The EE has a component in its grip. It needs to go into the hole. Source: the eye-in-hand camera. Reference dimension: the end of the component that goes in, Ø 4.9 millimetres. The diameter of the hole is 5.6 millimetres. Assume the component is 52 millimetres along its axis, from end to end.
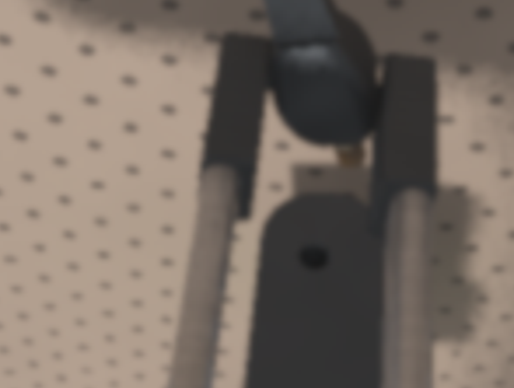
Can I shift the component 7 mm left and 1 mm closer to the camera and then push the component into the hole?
Not yet. Swing the component's back end 12 degrees right, pivoting on its tip. Then make that move, and guide it straight in.

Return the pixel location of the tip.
(352, 156)

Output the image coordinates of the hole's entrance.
(314, 256)

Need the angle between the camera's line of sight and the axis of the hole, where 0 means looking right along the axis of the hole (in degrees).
30

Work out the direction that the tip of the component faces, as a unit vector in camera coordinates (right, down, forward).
[0.24, 0.62, 0.75]

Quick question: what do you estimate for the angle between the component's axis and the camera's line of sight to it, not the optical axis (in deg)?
37

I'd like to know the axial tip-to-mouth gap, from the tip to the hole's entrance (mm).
30

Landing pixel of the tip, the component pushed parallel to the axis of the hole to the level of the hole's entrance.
(351, 252)
